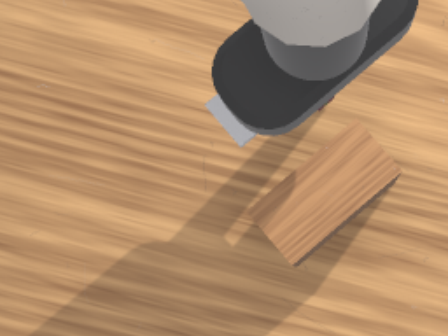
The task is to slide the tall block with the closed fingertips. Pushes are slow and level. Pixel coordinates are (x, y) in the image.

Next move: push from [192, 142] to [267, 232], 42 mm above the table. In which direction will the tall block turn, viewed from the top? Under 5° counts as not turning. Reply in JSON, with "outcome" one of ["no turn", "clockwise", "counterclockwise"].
{"outcome": "counterclockwise"}
